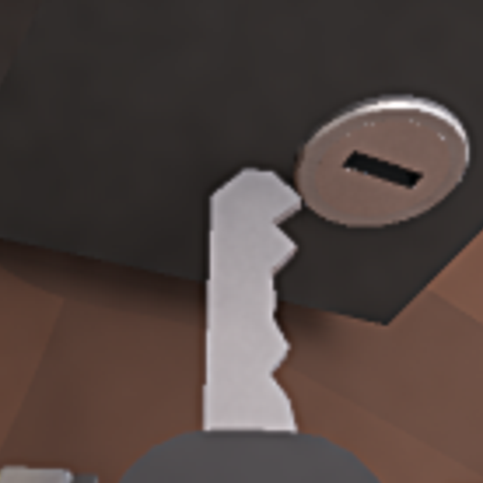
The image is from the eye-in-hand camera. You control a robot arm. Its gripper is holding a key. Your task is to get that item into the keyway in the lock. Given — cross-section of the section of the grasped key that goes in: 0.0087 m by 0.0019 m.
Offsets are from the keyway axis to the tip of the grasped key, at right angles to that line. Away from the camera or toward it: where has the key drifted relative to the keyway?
Toward it
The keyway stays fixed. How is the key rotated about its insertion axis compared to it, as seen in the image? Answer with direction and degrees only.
counterclockwise 27.7 degrees
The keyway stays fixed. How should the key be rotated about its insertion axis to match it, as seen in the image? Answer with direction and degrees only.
clockwise 27.7 degrees
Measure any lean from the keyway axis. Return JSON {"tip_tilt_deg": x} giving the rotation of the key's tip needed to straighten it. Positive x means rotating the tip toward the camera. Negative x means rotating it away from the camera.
{"tip_tilt_deg": -10.9}
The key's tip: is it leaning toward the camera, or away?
toward
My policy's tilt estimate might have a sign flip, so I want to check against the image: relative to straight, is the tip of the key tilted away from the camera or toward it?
The tip is tilted toward the camera.
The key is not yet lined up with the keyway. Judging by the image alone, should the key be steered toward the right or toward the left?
Toward the right
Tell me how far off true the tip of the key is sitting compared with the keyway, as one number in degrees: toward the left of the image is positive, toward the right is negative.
-11.7°
